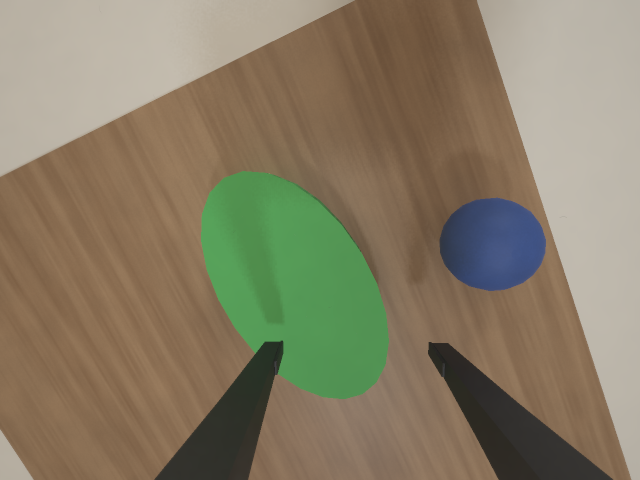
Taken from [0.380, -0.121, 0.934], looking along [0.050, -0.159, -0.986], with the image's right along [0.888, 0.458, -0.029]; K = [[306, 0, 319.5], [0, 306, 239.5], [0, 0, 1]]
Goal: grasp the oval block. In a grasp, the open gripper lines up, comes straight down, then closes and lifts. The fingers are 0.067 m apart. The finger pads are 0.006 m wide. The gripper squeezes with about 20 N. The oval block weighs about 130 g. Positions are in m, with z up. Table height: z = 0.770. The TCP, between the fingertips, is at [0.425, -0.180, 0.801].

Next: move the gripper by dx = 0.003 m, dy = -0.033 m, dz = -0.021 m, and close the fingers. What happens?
A finger catches its edge, and pushes it aside.

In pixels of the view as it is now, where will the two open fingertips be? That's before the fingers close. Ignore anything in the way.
[267, 378] and [389, 380]

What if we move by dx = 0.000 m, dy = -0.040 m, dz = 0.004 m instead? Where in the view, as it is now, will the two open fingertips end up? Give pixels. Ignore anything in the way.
[245, 418] and [387, 421]
